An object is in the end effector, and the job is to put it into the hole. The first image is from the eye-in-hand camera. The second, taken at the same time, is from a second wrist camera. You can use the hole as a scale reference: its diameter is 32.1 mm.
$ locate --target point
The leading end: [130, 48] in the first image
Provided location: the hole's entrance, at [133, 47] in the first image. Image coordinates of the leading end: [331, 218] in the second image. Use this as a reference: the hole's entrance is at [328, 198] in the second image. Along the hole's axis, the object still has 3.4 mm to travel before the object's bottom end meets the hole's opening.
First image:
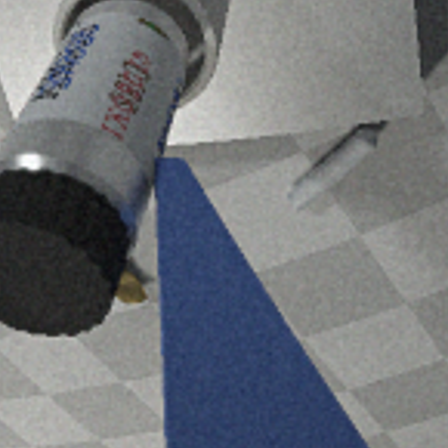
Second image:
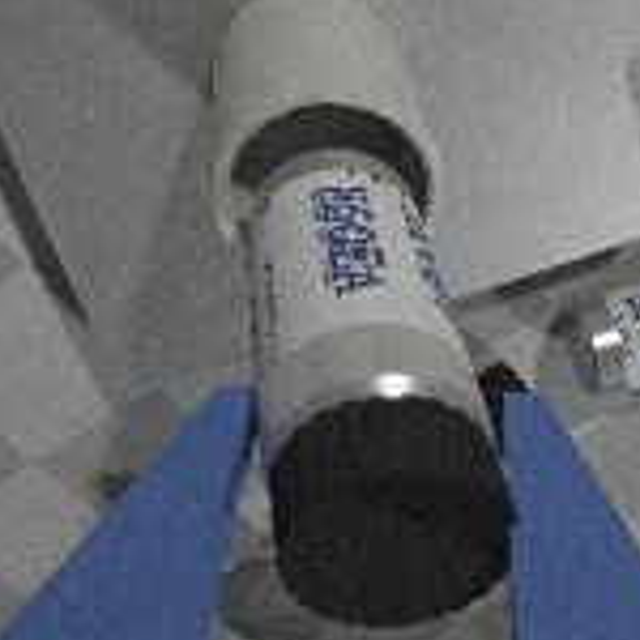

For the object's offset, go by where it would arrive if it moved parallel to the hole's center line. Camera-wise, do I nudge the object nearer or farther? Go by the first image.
farther
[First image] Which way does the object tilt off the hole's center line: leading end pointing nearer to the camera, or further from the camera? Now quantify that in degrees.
0 deg
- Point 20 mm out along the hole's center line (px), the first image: [112, 95]
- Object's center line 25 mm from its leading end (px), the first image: [102, 112]
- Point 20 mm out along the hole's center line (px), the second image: [341, 266]
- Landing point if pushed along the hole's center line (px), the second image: [329, 207]
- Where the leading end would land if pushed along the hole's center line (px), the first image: [133, 40]
